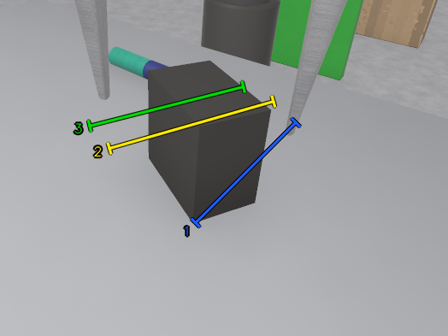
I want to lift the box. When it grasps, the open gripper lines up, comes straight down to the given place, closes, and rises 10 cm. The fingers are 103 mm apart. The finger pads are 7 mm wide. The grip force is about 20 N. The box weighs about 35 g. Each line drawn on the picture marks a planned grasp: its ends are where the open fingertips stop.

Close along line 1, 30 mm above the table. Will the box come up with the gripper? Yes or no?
No
